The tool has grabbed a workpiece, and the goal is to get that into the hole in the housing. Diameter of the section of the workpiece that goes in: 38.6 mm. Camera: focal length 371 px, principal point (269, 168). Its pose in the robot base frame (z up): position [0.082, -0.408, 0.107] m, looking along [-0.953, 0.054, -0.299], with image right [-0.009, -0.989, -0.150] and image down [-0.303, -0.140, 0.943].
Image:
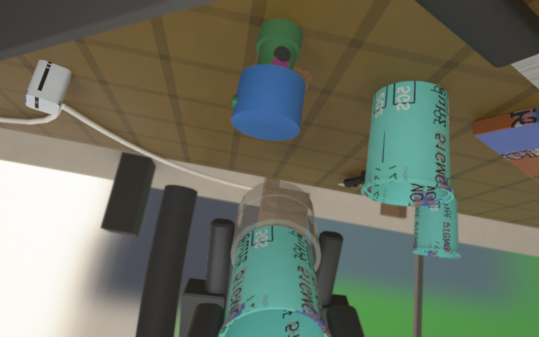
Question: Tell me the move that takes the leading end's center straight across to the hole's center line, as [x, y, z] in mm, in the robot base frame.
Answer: [-0.2, -1.1, 0.1]
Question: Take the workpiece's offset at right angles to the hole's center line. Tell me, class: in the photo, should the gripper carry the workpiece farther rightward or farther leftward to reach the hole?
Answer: It should carry it farther rightward.
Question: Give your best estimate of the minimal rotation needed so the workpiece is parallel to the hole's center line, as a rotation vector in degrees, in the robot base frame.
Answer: [-1, 0, 1]
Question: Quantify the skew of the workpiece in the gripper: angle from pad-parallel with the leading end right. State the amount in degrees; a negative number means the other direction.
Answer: -1
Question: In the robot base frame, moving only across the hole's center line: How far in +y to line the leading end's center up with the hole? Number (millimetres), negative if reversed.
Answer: -1.1
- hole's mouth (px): (275, 257)
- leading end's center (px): (273, 257)
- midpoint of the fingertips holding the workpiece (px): (275, 311)
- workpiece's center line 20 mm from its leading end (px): (273, 285)
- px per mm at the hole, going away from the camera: 1.6
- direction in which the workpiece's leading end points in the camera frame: [0.00, -0.43, 0.90]
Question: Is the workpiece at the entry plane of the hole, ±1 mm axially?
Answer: yes
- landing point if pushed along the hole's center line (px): (273, 257)
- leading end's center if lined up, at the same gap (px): (275, 258)
